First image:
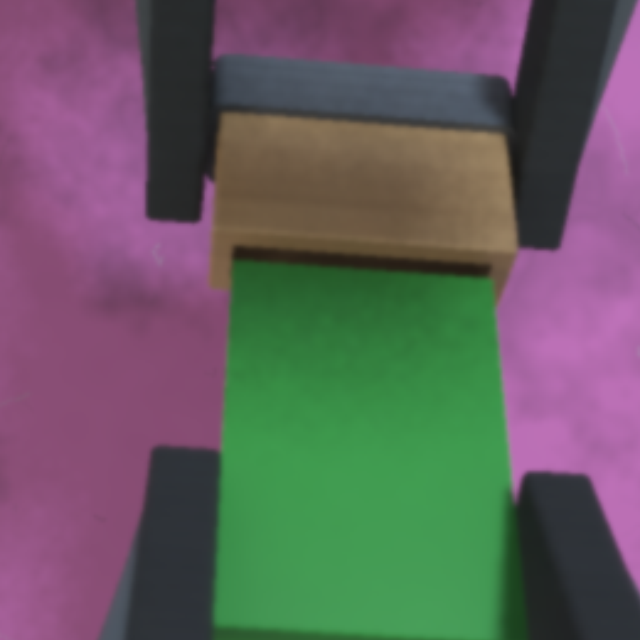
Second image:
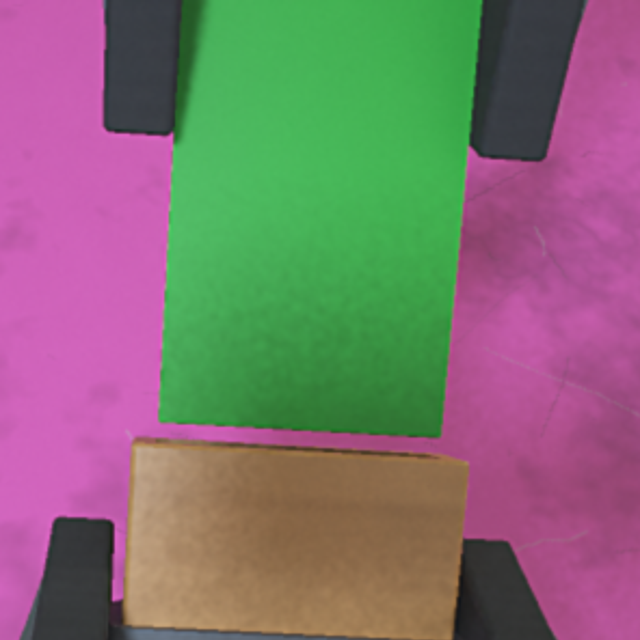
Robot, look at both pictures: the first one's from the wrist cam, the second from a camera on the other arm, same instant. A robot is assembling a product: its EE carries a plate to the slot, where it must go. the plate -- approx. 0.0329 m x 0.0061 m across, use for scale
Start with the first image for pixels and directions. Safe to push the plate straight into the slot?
Yes. It's lined up and straight, so slide it straight in.
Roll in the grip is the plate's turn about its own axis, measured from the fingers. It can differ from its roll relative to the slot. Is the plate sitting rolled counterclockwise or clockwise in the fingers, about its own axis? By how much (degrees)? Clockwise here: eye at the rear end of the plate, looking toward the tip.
0 degrees
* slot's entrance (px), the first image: (359, 271)
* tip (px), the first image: (359, 284)
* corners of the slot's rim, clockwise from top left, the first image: (232, 244), (492, 264), (481, 297), (229, 278)
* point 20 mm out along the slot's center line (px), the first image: (361, 397)
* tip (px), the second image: (296, 429)
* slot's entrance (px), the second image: (295, 448)
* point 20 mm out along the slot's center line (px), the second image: (308, 276)
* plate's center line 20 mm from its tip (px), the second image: (309, 256)
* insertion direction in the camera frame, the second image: [-0.06, 0.99, 0.14]
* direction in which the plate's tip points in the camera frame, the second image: [-0.06, 0.99, 0.14]
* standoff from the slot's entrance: 0.0023 m
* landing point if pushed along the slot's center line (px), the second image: (295, 448)
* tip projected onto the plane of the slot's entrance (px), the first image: (359, 271)
